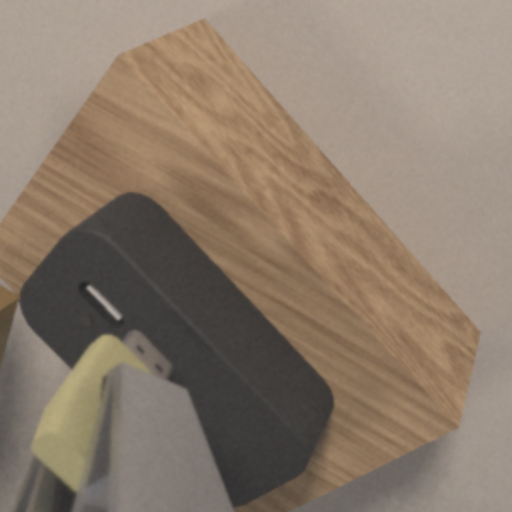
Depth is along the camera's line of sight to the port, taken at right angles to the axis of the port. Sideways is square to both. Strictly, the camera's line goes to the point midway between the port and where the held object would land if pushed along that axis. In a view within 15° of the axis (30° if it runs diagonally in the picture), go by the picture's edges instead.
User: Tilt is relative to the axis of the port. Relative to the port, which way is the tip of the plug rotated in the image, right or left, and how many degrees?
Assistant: Left, 6 degrees

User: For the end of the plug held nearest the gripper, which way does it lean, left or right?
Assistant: right

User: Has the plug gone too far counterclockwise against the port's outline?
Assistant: No

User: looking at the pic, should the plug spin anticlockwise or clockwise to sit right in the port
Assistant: anticlockwise

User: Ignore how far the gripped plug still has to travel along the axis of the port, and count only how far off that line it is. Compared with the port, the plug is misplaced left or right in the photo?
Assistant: Right

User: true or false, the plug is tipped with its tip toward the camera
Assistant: false
